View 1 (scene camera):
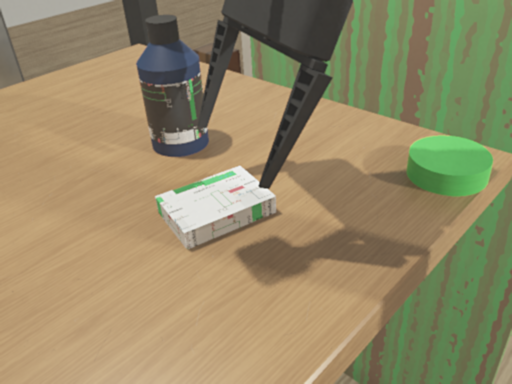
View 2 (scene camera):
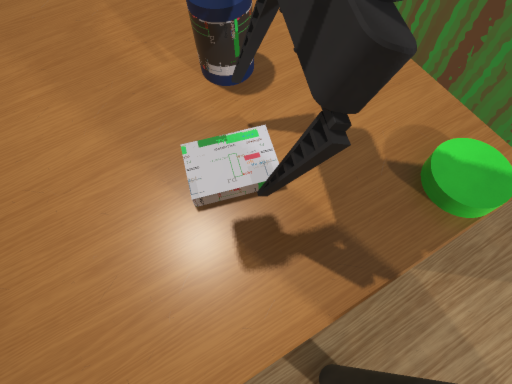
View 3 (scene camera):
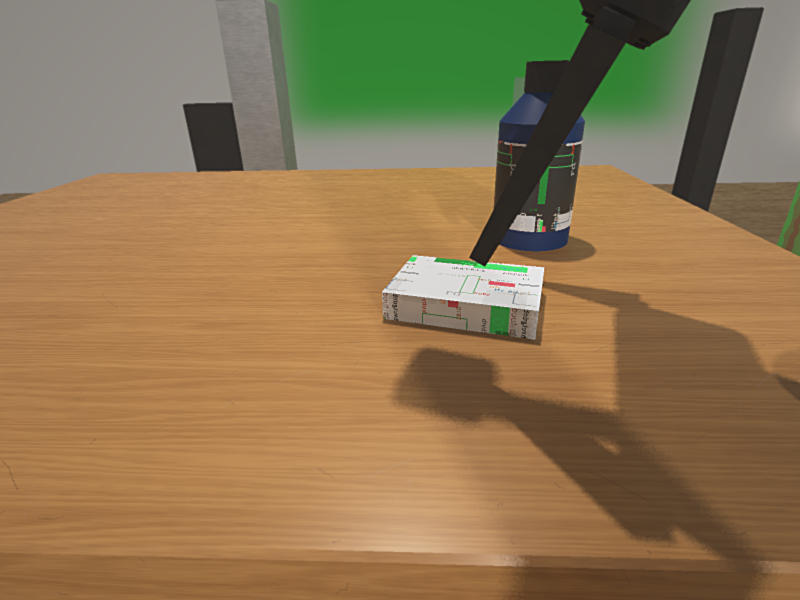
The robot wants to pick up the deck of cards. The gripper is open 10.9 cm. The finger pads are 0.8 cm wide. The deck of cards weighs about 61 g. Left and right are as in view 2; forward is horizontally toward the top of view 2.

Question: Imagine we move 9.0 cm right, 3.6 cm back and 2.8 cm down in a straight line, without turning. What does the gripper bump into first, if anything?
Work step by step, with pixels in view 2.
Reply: Path of the gripper's tip: [247, 132] to [357, 187]
Height above the table: 5.0 cm to 2.1 cm
Nothing is in the way.
Answer: Nothing
